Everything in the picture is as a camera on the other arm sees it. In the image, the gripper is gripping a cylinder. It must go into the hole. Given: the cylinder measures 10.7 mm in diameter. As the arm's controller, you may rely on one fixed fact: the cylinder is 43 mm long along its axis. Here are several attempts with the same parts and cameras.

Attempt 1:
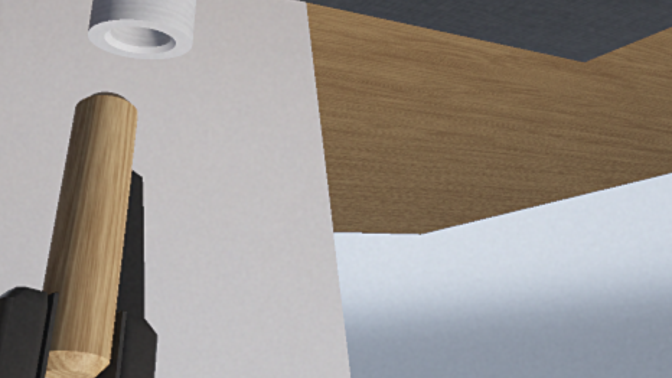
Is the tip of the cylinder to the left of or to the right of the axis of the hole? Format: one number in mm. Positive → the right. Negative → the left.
-4.3
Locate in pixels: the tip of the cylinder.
(108, 102)
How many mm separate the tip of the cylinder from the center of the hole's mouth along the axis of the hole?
12.0 mm

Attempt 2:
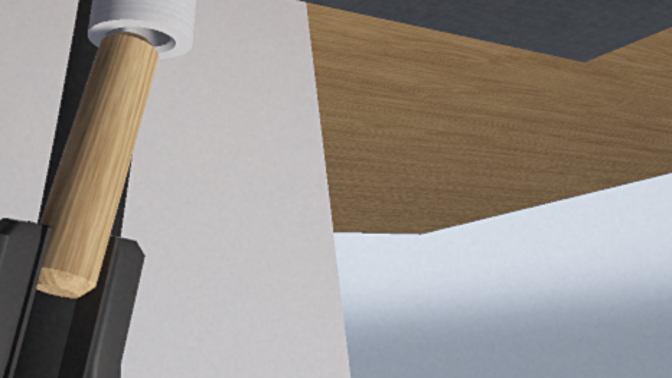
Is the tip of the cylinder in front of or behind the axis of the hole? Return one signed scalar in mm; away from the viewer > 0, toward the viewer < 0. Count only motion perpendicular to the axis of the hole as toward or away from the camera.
-1.0
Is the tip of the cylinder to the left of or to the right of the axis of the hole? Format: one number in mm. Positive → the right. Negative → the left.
-1.4
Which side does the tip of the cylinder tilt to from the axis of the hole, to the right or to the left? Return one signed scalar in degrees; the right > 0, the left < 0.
9
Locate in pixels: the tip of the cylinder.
(132, 42)
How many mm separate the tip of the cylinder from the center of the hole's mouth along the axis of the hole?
0.8 mm

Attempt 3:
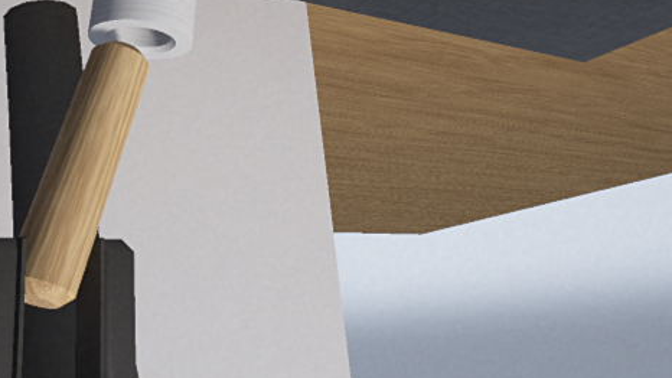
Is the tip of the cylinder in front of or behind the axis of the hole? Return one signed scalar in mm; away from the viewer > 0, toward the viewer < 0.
-0.8
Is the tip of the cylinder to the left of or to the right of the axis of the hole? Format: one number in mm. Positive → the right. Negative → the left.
-2.7
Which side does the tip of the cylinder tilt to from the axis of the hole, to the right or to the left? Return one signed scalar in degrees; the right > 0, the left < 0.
11
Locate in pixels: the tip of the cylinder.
(123, 51)
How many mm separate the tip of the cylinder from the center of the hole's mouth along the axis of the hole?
2.8 mm

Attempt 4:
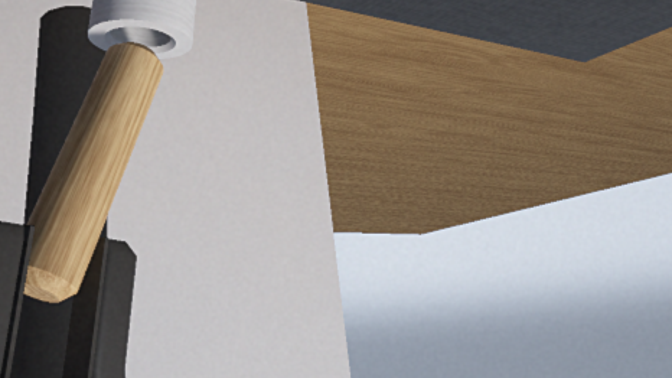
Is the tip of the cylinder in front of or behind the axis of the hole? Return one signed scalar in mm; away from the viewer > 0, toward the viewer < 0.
0.0
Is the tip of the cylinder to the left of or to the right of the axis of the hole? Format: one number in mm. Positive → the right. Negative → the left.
0.0
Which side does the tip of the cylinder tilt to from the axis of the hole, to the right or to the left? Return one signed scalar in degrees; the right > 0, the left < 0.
14
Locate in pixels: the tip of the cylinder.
(138, 53)
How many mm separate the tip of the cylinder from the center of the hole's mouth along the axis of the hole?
2.6 mm

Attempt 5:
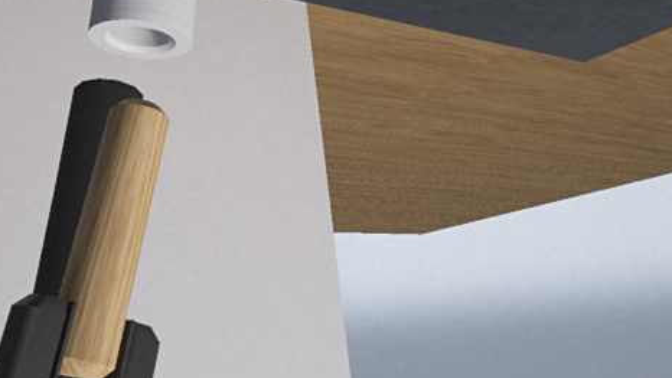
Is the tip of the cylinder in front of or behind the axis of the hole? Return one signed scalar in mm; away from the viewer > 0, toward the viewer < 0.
2.1
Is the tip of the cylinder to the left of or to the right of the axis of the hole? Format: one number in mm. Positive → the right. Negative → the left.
1.7
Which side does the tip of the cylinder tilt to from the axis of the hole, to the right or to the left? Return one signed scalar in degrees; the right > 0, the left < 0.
7
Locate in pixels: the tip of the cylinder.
(142, 107)
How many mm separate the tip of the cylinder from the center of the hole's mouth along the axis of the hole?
11.7 mm

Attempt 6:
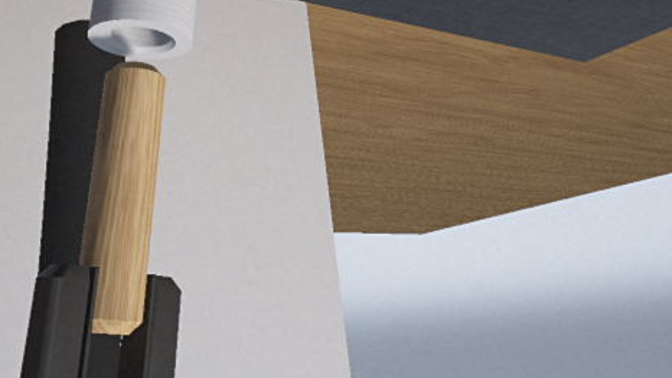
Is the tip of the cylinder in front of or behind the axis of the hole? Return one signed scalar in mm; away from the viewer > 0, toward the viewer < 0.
0.0
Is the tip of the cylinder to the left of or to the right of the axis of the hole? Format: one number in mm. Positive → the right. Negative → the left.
0.0
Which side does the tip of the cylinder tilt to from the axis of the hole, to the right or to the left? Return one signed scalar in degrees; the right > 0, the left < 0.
0
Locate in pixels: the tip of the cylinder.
(137, 68)
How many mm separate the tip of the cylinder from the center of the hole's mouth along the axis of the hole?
5.3 mm

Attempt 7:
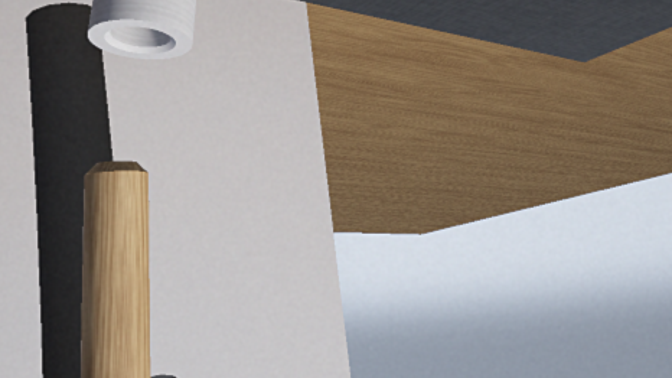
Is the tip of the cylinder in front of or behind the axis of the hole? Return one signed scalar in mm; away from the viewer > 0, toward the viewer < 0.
1.7
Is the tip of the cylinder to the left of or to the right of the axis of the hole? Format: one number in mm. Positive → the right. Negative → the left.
-1.5
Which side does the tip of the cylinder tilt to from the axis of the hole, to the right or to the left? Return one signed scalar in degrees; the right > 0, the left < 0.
-7
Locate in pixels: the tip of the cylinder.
(116, 163)
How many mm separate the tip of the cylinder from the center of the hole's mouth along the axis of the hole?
22.0 mm

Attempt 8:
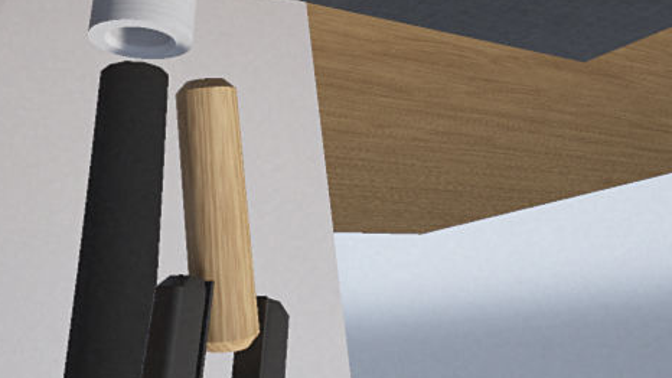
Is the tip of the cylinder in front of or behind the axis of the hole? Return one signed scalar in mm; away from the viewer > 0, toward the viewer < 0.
-2.9
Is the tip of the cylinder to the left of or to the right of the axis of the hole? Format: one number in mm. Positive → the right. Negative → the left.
12.1
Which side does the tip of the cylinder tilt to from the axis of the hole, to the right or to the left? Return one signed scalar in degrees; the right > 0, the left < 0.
-9
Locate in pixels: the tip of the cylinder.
(205, 81)
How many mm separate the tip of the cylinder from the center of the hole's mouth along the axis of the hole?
7.6 mm
